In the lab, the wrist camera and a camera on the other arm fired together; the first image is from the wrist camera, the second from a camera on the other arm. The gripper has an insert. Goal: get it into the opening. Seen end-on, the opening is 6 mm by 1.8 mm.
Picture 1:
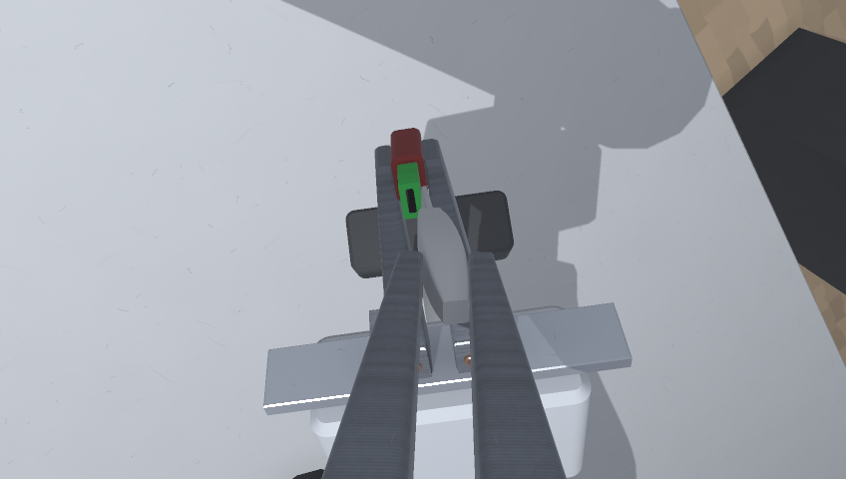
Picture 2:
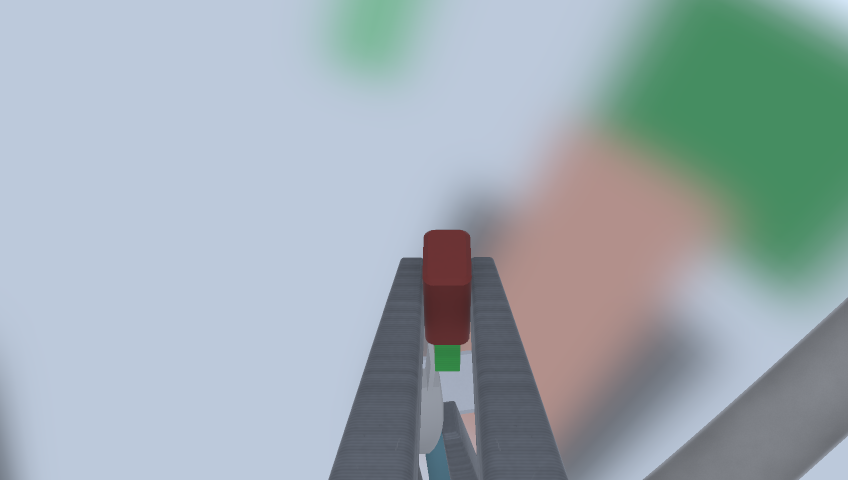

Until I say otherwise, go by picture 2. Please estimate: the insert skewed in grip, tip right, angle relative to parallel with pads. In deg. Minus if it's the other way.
+9

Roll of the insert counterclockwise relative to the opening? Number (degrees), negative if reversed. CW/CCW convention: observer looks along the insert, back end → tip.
-7

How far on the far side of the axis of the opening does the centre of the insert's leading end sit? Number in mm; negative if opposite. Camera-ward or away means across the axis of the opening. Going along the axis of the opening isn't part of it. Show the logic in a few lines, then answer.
Tip at [431, 353], opening at [447, 351]
Gap along the axis ≈ 8.4 mm
Pushed straight in, it lands at [431, 329]
Its miss has a component of 22.5 px away from the camera
Scale that way ≈ 4.43 px/mm
Offset = 22.5 / 4.43 = 5.1 mm
So: +5.1

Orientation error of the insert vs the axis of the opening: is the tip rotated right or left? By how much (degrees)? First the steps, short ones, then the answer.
Tip at [431, 353]
30 mm back along its center line: [423, 427]
If it were straight, that would be at [434, 426]
The difference has a component of 11.1 px left
At about 4.34 px/mm, that's 11.1 / 4.34 = 2.6 mm
Its back end leans asin(2.6 / 30) = 5° that way, so its tip points right
So: right, 5°
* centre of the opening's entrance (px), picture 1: [411, 200]
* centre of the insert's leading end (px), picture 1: [423, 197]
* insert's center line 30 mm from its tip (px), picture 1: [447, 280]
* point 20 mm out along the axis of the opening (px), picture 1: [414, 250]
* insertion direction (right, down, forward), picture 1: [-0.05, -0.52, 0.85]
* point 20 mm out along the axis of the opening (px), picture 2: [447, 405]
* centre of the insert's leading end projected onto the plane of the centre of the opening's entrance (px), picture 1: [422, 178]
